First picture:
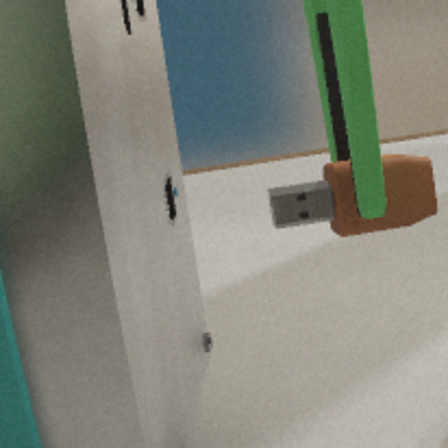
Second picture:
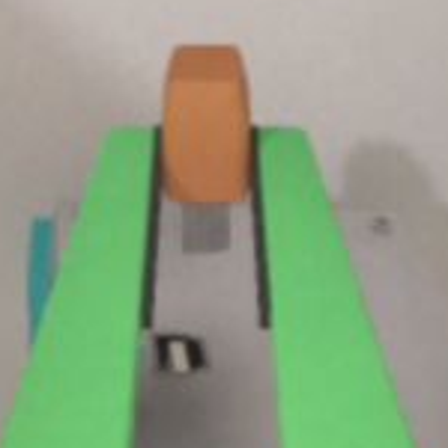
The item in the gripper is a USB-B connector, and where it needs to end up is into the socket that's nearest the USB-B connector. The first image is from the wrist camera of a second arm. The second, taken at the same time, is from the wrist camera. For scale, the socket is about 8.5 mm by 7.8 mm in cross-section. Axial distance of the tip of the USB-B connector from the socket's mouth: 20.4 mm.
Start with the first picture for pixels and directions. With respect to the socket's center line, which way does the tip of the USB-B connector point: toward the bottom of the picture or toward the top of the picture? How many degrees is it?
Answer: Down, 2 deg
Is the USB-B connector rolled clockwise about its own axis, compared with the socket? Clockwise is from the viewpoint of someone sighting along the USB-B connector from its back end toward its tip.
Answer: Yes
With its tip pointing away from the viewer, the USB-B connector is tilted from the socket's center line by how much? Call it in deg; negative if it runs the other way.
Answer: -9
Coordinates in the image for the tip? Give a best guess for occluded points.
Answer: (272, 209)
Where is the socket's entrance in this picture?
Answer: (170, 199)
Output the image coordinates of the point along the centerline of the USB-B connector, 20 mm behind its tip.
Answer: (369, 194)
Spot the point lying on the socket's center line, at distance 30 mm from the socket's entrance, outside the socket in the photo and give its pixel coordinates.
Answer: (317, 182)
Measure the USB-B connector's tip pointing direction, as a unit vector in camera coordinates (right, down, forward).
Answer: [-0.99, 0.15, -0.03]
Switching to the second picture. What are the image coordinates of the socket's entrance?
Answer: (180, 353)
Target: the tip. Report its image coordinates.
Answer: (206, 239)
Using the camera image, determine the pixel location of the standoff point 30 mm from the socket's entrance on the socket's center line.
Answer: (209, 205)
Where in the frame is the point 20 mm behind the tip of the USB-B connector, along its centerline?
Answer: (206, 134)
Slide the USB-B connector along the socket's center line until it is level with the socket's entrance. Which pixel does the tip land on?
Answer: (186, 336)
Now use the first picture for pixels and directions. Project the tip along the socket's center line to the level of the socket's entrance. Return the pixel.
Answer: (171, 220)
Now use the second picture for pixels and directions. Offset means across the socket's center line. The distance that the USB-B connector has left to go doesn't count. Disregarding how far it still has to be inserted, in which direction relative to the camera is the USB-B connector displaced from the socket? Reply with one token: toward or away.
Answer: away
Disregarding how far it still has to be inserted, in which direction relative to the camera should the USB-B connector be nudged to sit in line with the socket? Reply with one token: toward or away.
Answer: toward
